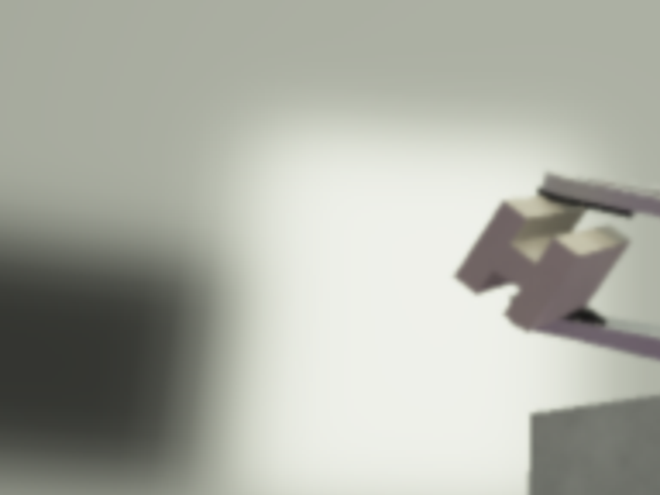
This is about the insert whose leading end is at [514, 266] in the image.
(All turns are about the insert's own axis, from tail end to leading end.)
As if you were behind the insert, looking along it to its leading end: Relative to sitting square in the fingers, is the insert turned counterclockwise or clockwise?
counterclockwise
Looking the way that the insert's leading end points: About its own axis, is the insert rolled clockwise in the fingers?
no
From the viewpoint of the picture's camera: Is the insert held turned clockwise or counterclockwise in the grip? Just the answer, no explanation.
clockwise
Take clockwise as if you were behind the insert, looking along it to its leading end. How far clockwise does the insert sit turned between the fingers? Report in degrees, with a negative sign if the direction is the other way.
-20
